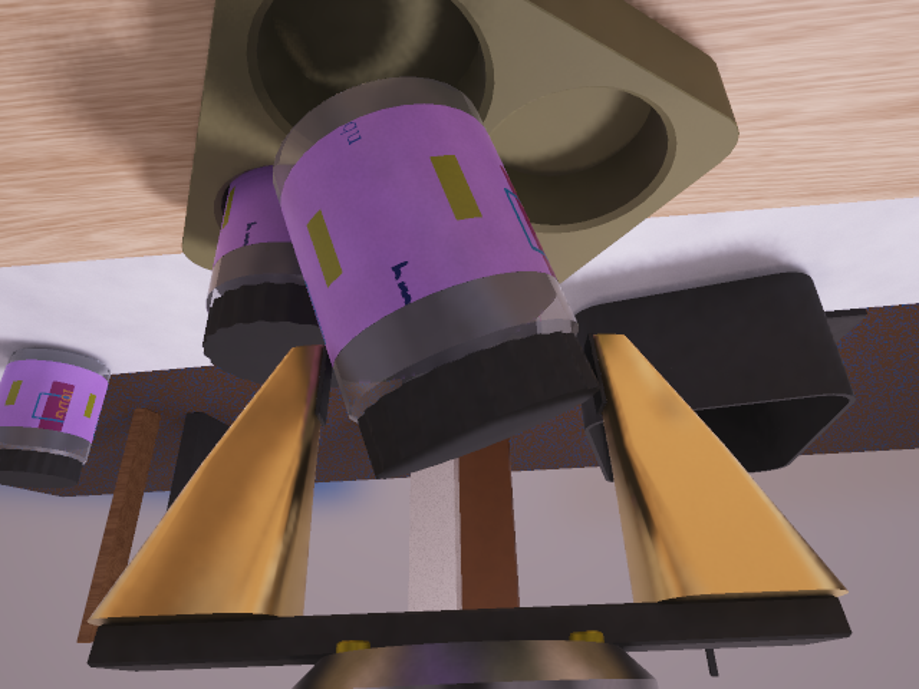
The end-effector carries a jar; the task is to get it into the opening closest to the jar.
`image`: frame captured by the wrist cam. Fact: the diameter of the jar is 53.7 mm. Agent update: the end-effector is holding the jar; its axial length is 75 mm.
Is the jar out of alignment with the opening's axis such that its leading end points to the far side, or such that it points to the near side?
near side

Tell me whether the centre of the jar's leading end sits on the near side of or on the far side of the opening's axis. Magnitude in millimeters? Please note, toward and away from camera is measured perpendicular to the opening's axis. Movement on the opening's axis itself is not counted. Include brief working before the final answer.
Leading end at (379, 157), opening at (374, 87)
Gap along the axis ≈ 16.4 mm
Pushed straight in, it lands at (381, 111)
Its miss has a component of 22.6 px to the far side
Scale that way ≈ 3.22 px/mm
Offset = 22.6 / 3.22 = 7.0 mm
So: 7.0 mm to the far side

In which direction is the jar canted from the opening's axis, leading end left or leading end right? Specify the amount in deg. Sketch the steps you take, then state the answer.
Leading end at (379, 157)
50 mm back along its center line: (449, 333)
If it were straight, that would be at (369, 335)
The difference has a component of 81.4 px right
At about 4.56 px/mm, that's 81.4 / 4.56 = 17.9 mm
Its tail end leans asin(17.9 / 50) = 21° that way, so its leading end points left
So: 21° left
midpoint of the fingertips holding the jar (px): (458, 345)
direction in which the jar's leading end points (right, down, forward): [-0.36, -0.89, 0.27]
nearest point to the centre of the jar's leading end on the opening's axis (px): (371, 135)
